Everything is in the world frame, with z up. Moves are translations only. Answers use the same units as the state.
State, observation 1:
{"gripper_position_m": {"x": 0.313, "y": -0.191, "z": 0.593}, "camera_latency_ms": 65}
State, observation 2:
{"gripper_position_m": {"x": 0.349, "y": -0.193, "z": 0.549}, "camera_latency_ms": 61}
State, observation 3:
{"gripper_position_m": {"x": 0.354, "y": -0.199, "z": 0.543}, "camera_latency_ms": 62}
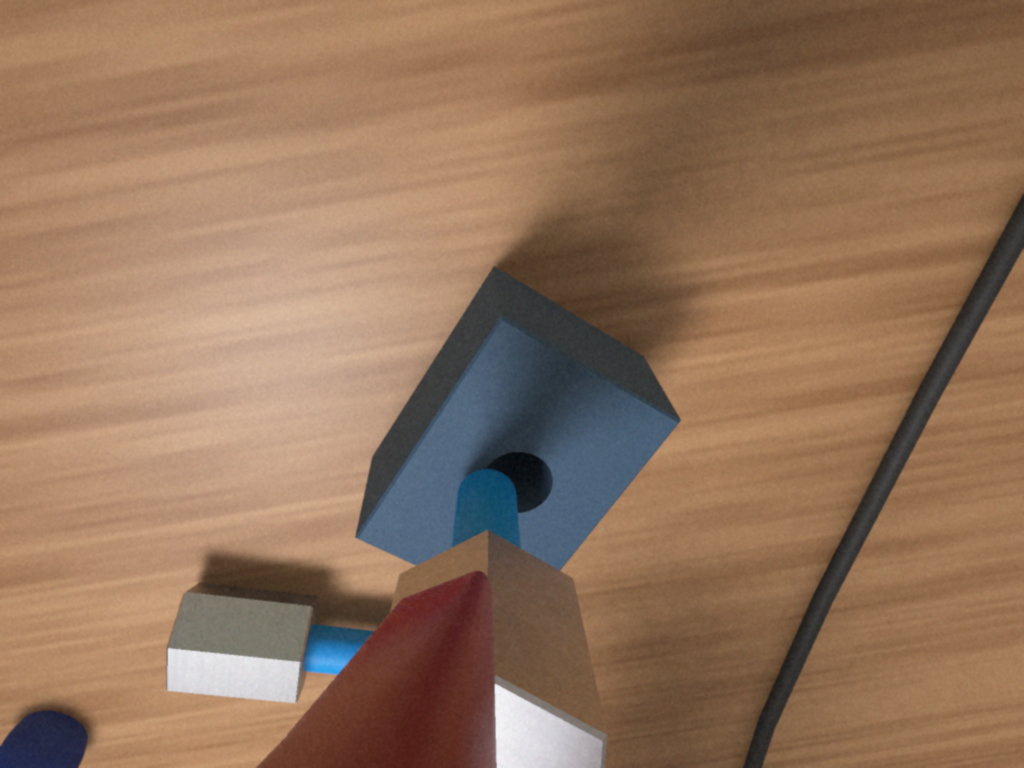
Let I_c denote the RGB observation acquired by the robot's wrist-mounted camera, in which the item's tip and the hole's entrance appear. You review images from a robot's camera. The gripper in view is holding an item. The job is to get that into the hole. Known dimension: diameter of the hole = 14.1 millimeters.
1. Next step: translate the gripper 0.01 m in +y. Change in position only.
{"x": 0.000, "y": 0.010, "z": 0.000}
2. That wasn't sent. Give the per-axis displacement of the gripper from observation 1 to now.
{"x": 0.041, "y": -0.008, "z": -0.050}
